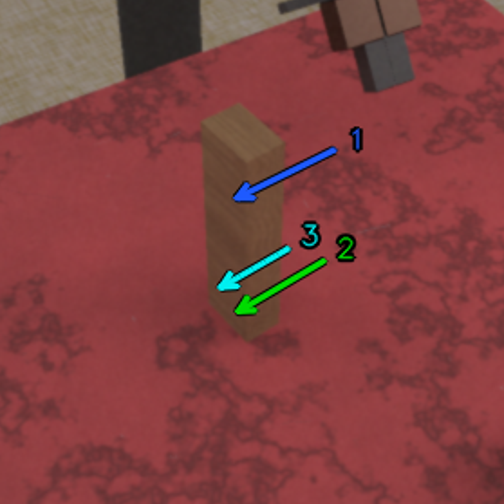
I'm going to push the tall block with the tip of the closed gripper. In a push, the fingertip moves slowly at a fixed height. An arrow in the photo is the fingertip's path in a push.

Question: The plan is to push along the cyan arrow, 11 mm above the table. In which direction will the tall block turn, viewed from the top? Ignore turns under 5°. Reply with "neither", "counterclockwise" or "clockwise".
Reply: counterclockwise

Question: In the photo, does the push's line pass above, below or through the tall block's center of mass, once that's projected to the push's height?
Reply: Above it

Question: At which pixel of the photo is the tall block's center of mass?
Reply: (243, 230)

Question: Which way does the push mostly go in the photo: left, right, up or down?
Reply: left
